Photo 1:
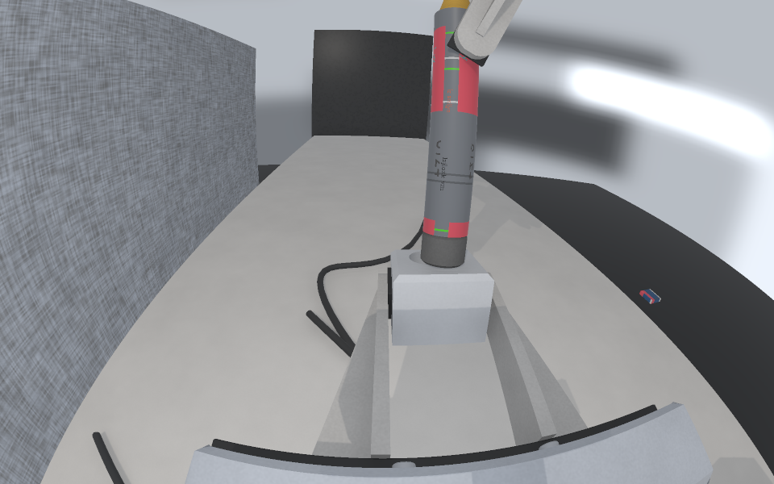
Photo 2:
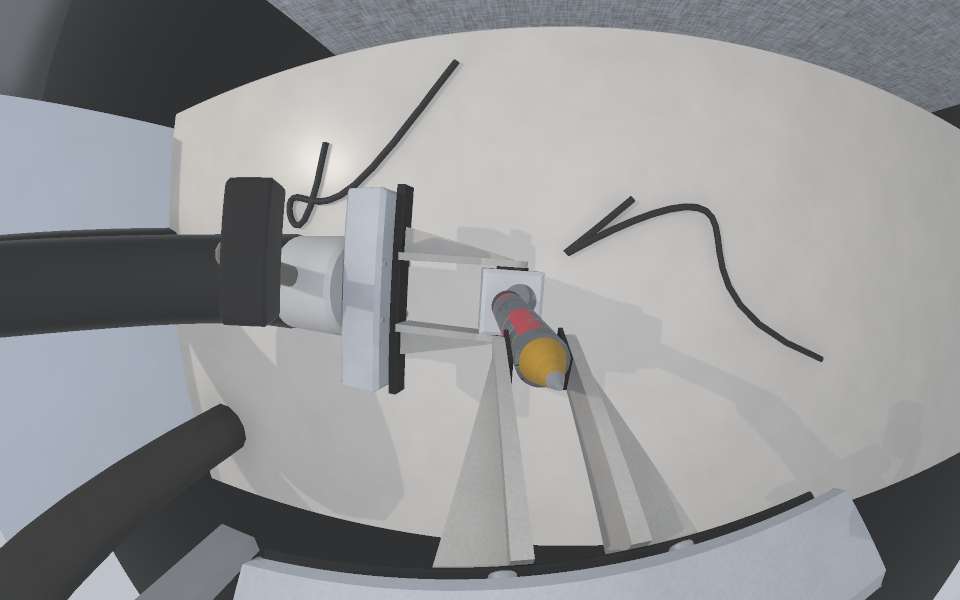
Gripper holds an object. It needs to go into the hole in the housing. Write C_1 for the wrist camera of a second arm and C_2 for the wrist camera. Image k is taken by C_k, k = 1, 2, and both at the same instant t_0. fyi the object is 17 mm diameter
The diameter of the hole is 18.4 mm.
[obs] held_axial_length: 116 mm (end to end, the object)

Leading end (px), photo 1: [442, 261]
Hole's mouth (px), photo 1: [431, 257]
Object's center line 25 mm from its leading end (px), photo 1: [448, 196]
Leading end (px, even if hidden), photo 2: [507, 305]
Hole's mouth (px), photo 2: [519, 300]
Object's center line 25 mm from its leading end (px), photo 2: [513, 315]
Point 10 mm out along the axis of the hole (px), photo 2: [522, 303]
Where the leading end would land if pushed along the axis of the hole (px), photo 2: [507, 305]
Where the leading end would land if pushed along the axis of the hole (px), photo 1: [442, 262]

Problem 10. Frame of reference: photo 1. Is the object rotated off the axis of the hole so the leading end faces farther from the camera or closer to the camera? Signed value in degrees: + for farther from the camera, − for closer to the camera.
-1

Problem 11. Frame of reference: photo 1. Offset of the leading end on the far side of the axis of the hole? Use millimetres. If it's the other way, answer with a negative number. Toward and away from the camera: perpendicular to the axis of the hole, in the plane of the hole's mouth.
-6

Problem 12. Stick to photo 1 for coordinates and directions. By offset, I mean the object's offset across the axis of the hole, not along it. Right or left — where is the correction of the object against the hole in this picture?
Left

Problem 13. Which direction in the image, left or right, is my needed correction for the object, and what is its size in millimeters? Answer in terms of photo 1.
Left, 4 mm

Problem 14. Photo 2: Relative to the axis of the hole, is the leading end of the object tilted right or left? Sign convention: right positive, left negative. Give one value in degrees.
-1

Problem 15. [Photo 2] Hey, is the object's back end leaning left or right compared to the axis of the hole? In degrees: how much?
1 deg right

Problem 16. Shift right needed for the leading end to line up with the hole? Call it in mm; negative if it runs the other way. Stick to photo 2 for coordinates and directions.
7

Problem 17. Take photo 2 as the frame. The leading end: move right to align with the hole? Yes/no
Yes
